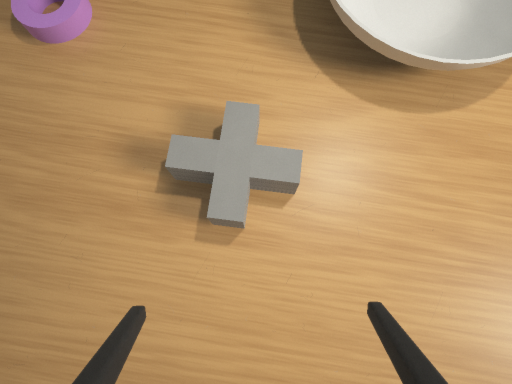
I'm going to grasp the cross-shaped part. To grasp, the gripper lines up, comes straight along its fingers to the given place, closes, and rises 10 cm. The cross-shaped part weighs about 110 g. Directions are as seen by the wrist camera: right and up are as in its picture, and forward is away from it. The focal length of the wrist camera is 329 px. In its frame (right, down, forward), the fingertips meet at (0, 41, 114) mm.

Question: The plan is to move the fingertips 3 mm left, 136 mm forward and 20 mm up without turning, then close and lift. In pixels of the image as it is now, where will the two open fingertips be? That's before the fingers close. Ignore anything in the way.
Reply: (201, 220) and (302, 219)

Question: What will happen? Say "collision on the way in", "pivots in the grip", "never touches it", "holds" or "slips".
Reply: holds

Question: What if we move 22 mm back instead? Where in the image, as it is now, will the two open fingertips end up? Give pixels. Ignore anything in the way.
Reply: (119, 340) and (393, 335)

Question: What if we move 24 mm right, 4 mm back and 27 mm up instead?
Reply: (214, 237) and (445, 233)

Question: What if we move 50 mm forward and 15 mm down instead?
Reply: (179, 305) and (333, 303)

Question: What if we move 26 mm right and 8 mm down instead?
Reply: (221, 334) and (442, 330)
